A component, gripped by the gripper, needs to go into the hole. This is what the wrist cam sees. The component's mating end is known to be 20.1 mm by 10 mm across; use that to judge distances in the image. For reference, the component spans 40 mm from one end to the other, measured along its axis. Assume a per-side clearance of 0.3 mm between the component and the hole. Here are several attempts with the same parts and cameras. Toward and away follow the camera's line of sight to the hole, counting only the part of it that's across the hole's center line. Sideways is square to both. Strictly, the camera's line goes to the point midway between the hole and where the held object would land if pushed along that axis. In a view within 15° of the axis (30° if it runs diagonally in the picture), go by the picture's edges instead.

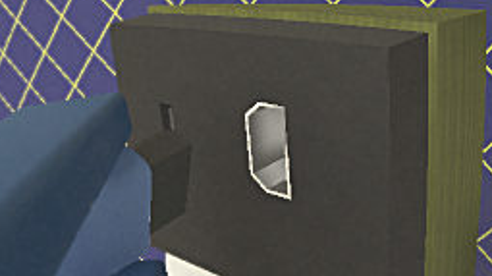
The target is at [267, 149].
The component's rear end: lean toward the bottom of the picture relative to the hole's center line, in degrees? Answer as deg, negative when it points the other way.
3.8
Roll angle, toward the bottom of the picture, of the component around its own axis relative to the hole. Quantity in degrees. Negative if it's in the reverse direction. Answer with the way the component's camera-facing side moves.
21.5
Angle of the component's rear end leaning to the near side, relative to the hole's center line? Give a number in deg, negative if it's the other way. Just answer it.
-2.4
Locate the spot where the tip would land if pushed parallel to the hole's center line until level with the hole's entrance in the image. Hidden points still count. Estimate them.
[234, 139]
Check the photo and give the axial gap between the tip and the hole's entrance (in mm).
19.5

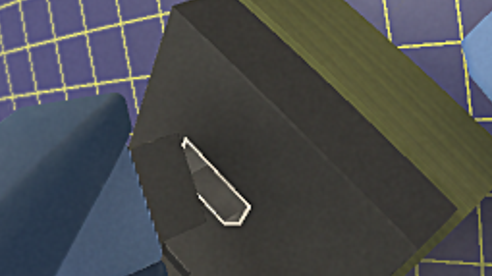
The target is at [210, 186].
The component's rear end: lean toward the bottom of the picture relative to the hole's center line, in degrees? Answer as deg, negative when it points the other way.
-7.5
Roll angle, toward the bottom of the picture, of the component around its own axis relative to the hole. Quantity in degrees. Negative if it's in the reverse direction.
34.2
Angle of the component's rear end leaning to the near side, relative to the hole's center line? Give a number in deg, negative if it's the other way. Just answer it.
-3.3
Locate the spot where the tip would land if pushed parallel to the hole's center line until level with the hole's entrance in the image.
[205, 165]
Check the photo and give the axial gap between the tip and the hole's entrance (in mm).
7.3

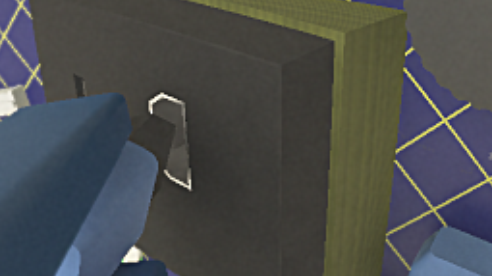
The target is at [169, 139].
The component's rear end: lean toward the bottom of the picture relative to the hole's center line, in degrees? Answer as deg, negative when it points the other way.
16.0
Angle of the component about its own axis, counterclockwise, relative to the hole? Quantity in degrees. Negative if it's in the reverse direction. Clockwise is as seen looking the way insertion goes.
-21.3
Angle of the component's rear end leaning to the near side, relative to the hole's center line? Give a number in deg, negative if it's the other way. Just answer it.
13.3
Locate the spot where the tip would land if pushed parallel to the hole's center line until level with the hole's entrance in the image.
[164, 140]
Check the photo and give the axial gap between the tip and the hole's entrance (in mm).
4.4

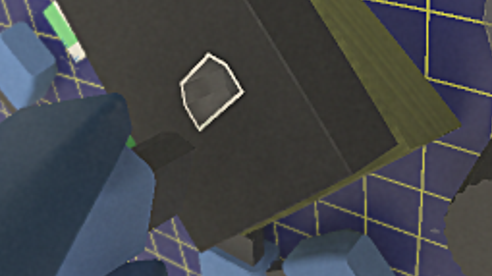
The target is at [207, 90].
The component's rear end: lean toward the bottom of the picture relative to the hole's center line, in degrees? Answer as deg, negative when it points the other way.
1.6
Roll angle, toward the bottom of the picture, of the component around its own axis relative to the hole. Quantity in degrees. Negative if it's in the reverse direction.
-27.3
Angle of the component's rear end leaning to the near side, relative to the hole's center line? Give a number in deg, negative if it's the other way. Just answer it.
2.5
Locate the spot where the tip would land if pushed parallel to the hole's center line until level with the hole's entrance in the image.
[224, 142]
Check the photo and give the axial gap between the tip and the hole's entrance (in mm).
15.1

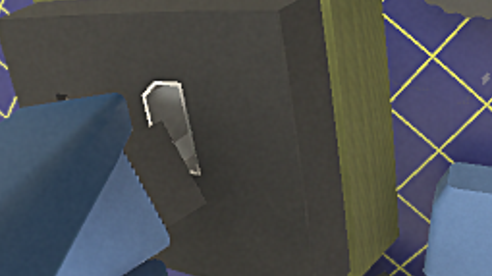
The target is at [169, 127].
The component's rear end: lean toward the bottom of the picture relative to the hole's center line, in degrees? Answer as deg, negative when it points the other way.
-6.4
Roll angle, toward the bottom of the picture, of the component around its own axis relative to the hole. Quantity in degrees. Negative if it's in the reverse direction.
-29.3
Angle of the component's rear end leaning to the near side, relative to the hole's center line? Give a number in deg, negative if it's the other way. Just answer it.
-7.3
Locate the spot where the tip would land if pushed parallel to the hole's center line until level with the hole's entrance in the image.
[185, 158]
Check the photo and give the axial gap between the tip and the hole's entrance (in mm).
4.3

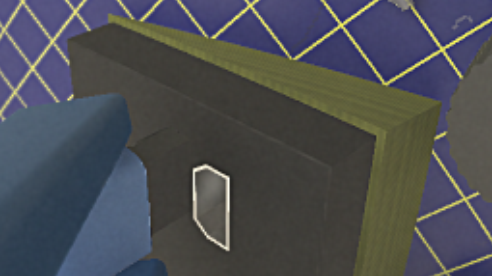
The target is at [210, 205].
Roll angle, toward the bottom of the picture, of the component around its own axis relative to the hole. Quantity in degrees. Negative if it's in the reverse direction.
4.1
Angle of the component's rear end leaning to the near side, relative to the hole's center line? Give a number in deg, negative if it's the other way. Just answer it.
-3.6
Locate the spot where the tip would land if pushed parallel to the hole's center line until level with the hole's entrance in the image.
[208, 147]
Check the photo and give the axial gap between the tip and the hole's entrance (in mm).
9.9
